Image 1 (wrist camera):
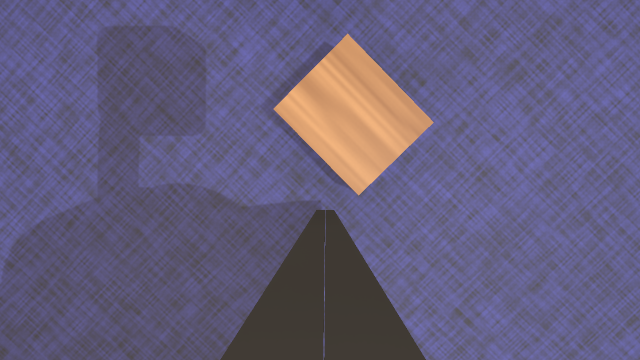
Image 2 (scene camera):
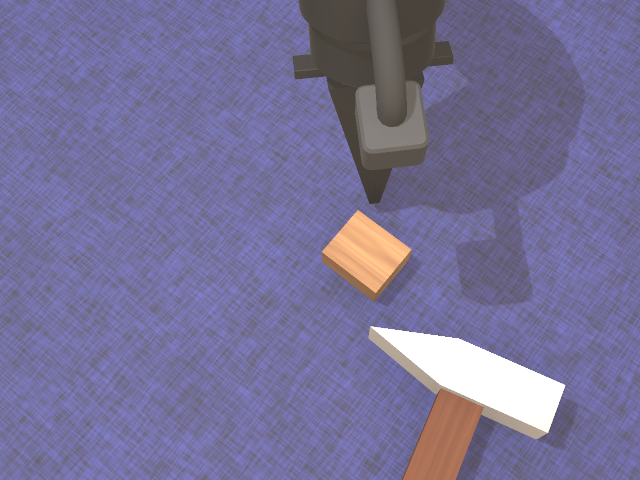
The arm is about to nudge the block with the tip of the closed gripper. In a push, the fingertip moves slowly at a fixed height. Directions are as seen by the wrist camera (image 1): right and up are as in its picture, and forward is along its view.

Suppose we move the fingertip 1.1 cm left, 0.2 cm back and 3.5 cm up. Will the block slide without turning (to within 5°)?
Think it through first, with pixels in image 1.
The push goes from [325, 220] to [297, 127].
In image 1, it goes mostly up.
The center of mass is at [351, 119].
The push's line passes left of the center of mass.
Pushing up, left of the center of mass, turns it clockwise.
Answer: No
